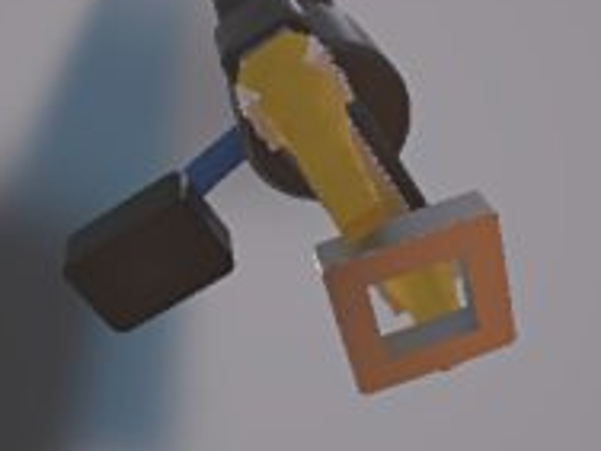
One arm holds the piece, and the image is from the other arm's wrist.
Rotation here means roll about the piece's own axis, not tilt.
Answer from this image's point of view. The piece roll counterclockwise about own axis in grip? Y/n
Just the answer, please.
no
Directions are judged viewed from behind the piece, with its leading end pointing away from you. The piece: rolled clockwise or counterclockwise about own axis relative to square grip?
counterclockwise
